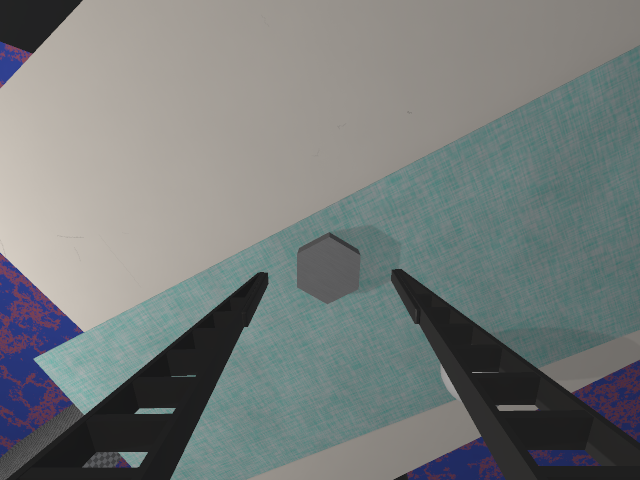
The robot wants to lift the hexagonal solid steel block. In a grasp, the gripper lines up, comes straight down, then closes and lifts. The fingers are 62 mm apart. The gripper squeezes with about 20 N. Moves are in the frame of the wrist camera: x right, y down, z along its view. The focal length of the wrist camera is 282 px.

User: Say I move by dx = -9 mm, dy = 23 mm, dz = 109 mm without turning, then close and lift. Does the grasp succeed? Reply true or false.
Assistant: false
